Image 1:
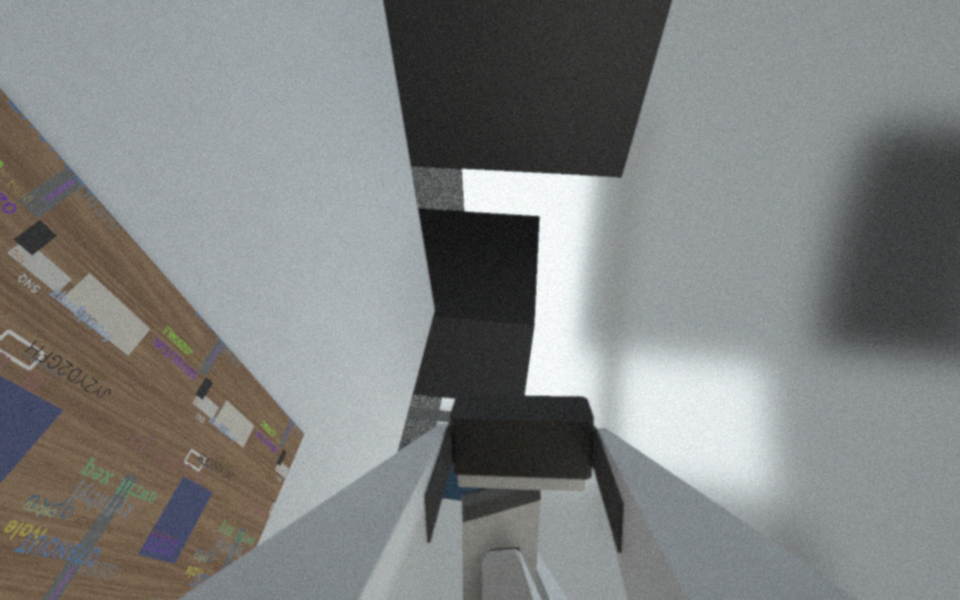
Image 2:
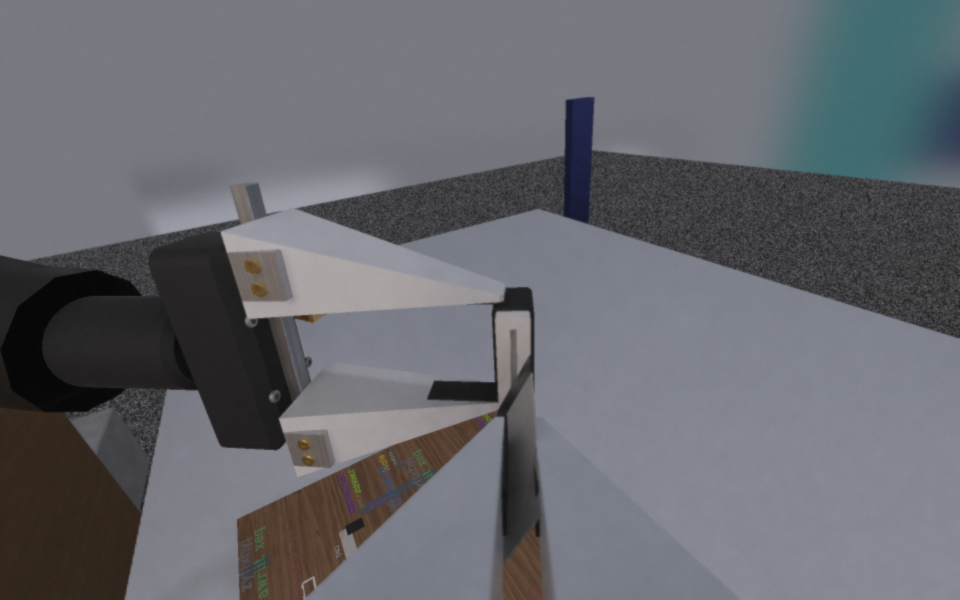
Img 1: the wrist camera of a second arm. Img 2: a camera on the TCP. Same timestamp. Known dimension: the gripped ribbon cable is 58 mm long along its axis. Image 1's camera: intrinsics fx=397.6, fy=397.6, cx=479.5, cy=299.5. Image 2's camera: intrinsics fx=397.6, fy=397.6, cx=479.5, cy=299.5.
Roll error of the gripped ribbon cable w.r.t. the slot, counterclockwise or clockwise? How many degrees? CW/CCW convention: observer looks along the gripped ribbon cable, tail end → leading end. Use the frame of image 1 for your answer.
clockwise, 26°

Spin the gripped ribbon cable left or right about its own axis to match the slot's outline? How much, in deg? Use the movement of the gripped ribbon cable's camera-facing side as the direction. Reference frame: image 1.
left, 26°

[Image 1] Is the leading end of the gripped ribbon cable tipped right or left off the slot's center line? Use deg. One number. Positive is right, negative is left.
+2

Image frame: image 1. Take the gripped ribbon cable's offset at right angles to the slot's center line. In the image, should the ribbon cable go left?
No

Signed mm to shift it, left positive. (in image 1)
-5.7 mm

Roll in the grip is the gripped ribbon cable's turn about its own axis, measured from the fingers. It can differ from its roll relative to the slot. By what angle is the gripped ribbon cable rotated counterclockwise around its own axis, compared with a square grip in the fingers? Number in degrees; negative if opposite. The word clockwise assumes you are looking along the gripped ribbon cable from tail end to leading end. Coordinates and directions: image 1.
-26
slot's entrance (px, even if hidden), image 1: [521, 475]
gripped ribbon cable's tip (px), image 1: [503, 483]
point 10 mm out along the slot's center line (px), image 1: [521, 503]
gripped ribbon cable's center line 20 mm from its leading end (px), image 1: [502, 535]
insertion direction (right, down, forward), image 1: [-0.03, -0.97, -0.24]
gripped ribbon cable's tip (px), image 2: [513, 384]
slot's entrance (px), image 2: [513, 366]
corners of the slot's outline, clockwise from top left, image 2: [509, 330], [515, 330], [517, 399], [511, 399]
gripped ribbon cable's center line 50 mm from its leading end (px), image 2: [514, 515]
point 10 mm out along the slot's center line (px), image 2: [513, 382]
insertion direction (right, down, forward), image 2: [0.09, -0.39, 0.92]
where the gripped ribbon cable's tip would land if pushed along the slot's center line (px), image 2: [513, 379]
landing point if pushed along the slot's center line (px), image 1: [502, 475]

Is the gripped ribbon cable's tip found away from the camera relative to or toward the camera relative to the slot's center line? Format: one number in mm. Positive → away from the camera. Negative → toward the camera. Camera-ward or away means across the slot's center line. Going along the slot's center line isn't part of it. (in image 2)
+5.7

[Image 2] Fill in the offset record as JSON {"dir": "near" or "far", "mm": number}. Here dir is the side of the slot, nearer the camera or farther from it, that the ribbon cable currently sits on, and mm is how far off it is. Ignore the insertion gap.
{"dir": "far", "mm": 5.7}
